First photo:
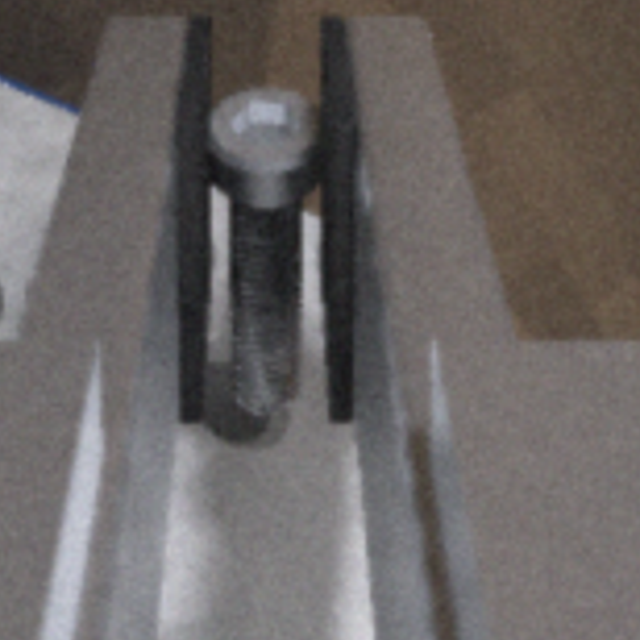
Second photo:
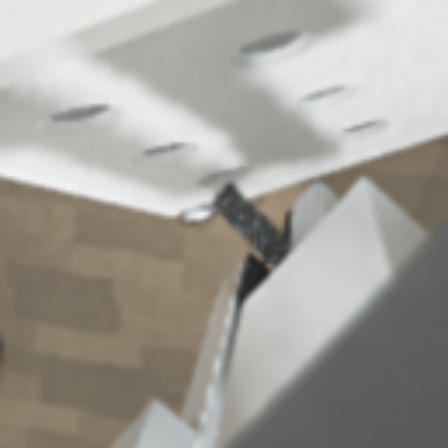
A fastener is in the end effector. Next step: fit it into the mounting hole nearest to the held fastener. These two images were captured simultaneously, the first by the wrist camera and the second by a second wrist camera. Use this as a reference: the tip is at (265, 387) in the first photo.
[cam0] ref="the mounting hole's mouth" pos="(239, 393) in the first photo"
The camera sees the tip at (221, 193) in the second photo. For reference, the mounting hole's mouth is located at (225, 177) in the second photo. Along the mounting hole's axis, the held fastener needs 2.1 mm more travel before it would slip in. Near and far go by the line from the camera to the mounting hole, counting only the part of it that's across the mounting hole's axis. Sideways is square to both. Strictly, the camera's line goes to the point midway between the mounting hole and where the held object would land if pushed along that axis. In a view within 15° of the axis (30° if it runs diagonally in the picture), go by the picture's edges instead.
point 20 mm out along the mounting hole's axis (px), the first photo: (383, 240)
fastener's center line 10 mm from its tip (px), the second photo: (269, 241)
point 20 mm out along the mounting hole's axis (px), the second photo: (260, 311)
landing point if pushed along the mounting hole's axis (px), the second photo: (218, 179)
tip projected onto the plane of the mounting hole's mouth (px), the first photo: (251, 402)
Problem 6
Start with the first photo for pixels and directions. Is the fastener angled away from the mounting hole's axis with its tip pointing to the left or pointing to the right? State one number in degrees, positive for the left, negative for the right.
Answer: -27
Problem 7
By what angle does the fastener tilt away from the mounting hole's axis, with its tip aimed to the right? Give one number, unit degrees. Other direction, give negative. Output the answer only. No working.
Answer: +27
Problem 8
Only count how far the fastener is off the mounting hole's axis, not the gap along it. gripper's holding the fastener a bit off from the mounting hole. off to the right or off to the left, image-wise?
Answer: to the right
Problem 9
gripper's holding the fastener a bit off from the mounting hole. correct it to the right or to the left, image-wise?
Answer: to the left
